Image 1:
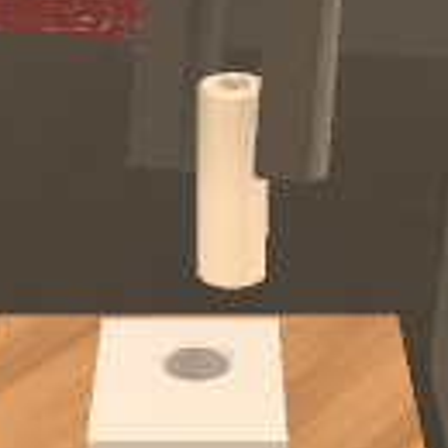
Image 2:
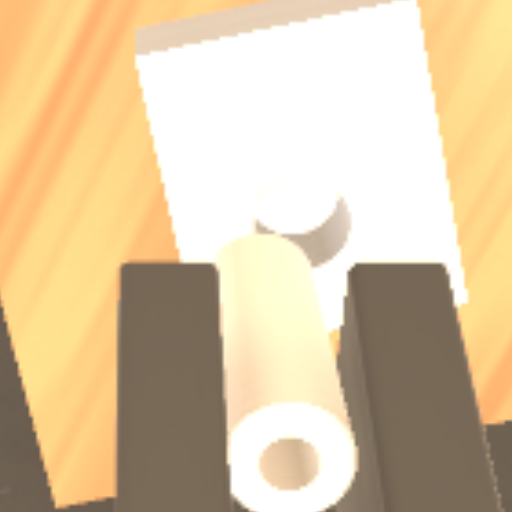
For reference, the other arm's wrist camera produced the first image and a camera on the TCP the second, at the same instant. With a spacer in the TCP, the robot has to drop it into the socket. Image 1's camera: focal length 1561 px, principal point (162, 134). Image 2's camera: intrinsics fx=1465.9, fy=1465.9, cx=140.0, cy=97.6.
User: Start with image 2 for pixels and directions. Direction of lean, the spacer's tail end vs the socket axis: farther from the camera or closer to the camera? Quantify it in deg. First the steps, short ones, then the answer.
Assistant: If it were straight, the spacer would be seen about 24° from end-on
It's seen about 27° from end-on
Its tail end leans 27 - 24 = 3° farther from the camera, so its tip points closer to the camera
=> 3° farther
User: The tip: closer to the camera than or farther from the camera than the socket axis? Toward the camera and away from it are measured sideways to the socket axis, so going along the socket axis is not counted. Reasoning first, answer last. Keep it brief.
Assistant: Image 2: tip at (259, 282), socket at (303, 228)
Image 1: tip at (231, 272), socket at (196, 358)
Let g be the gap along the axis, d the offset away from image 2's camera, and s the offset to the right in image 2
s ≈ -5.2 mm
In image 2 it looks 3.6 mm out along the axis: 0.38 g + 0.92 d + 0.04 s = 3.6
In image 1 it looks 12.1 mm out along the axis: 0.85 g + 0.53 d - 0.01 s = 12.1
Solving: g = 15.6 mm, d = -2.3 mm
=> closer
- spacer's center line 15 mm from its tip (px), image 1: (232, 175)
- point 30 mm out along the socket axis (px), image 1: (193, 175)
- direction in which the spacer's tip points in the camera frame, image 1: [0.01, 0.93, 0.36]
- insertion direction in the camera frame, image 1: [0.02, 0.91, 0.40]
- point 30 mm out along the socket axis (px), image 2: (343, 366)
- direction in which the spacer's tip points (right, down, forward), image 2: [0.00, -0.33, 0.94]
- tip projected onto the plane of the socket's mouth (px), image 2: (247, 218)
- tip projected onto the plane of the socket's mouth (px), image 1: (232, 366)
